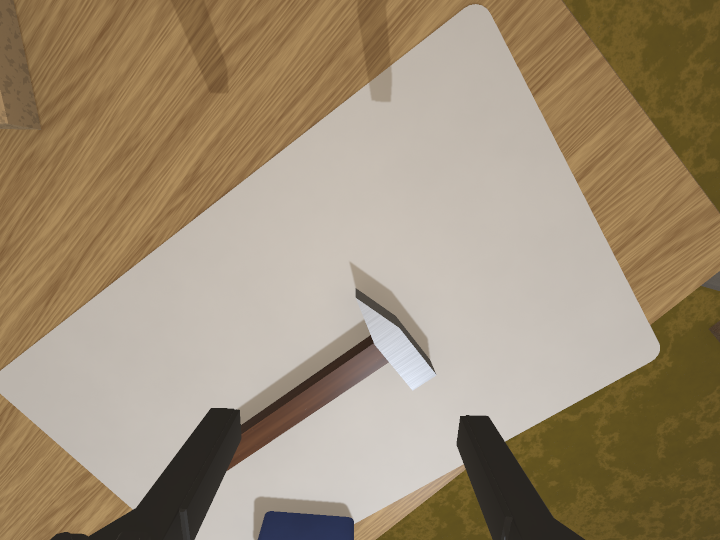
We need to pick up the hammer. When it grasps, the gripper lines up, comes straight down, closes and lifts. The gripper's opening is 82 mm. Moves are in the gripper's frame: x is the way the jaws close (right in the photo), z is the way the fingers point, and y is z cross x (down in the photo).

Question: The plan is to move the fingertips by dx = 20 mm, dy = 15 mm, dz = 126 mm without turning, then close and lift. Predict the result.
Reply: It's held firmly, and lifts cleanly.
